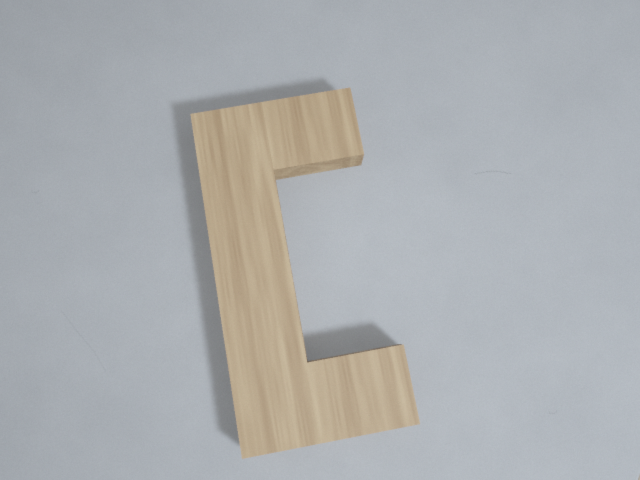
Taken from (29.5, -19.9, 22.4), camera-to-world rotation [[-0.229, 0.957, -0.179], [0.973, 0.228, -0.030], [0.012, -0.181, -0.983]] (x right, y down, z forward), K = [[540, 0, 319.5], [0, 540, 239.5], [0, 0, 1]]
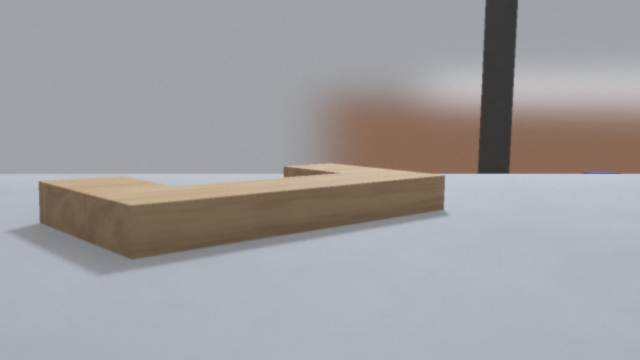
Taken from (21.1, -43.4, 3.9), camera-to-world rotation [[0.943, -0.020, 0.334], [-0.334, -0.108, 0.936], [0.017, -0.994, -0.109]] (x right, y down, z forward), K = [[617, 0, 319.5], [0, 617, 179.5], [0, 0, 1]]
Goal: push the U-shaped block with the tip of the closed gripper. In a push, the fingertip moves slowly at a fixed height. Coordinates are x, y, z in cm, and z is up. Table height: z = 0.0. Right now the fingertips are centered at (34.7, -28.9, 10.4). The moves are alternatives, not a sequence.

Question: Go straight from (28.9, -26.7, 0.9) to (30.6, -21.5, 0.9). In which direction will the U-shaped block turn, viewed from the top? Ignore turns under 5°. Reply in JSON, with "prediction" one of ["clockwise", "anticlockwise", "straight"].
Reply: {"prediction": "anticlockwise"}

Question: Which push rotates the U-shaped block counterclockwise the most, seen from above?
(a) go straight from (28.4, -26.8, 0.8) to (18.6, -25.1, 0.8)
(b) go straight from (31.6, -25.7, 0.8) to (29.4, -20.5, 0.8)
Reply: (b)

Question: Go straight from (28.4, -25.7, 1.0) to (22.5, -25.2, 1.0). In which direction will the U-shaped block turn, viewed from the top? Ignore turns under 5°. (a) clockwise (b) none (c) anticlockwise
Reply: a

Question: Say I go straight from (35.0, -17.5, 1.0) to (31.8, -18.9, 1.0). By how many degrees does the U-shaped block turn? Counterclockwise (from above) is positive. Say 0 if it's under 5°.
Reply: 0

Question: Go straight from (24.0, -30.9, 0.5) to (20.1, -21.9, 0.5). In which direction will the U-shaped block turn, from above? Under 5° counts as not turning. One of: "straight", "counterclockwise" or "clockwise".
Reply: clockwise

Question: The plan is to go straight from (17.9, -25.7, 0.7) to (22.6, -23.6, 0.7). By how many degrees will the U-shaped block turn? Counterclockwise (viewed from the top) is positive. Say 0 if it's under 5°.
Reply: 0

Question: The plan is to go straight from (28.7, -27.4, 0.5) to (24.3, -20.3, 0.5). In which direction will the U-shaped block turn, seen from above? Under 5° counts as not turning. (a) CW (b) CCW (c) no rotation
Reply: a

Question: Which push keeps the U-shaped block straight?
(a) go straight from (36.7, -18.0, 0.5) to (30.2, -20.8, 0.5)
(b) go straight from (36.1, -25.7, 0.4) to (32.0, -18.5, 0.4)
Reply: (a)
